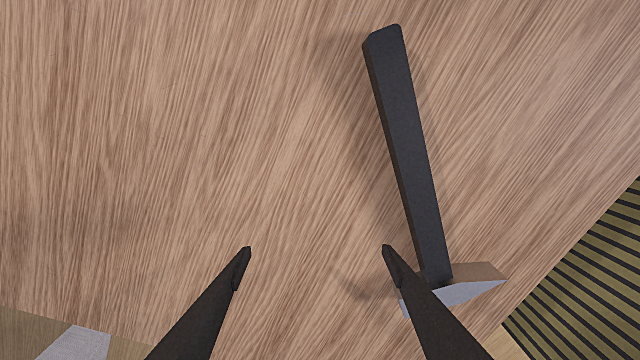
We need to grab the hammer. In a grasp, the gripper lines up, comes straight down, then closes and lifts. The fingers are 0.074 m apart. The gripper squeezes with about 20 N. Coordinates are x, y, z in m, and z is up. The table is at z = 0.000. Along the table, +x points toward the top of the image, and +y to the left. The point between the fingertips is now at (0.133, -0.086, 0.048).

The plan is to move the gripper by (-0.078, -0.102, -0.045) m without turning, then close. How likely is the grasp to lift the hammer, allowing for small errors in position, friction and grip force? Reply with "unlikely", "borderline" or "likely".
unlikely
